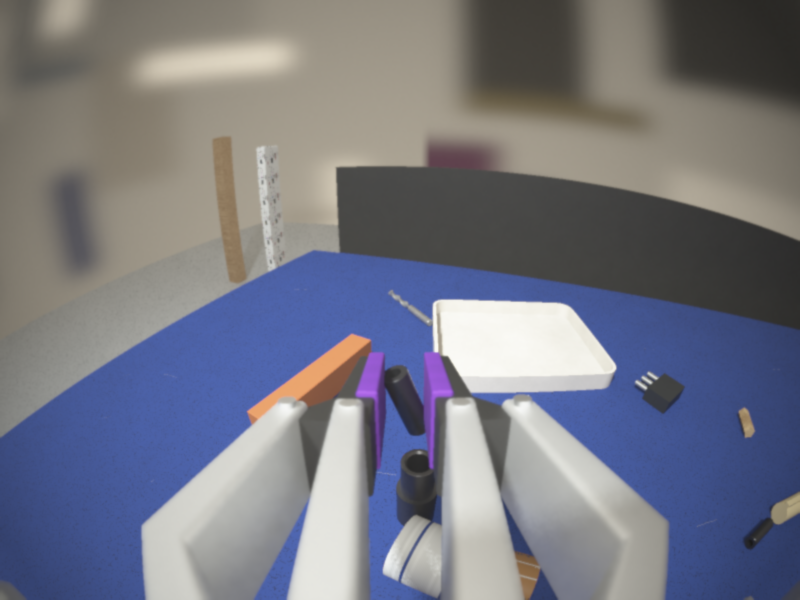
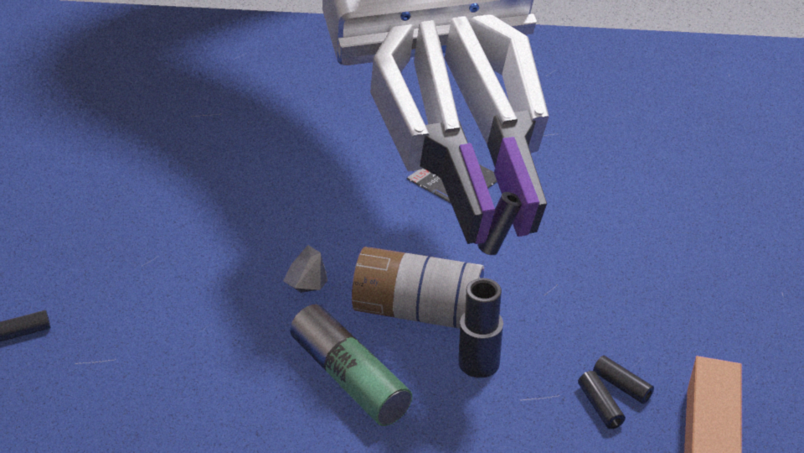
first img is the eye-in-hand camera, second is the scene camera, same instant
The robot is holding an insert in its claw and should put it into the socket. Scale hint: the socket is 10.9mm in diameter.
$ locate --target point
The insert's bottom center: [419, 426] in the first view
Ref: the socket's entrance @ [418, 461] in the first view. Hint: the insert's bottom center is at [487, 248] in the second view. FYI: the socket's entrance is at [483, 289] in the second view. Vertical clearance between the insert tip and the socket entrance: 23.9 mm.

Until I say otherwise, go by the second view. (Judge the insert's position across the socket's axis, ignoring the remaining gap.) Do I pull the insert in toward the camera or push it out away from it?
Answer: Pull it in toward the camera, 1 mm.
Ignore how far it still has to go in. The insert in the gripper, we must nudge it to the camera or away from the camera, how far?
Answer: To the camera, 1 mm.
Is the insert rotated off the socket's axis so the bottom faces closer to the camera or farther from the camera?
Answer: closer
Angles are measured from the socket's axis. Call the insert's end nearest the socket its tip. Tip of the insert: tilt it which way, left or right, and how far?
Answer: 18.9° to the right
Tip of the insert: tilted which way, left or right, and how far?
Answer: 18.9° to the left
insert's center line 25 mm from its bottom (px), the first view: [397, 379]
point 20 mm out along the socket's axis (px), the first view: [420, 431]
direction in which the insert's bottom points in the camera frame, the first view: [0.34, 0.86, 0.38]
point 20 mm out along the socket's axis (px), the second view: [486, 256]
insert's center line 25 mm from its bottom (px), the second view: [509, 204]
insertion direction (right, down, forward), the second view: [0.00, 0.76, 0.65]
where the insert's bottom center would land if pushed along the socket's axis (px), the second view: [485, 287]
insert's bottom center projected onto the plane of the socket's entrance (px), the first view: [416, 463]
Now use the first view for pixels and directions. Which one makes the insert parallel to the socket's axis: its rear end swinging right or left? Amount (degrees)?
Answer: right, 19.9 deg
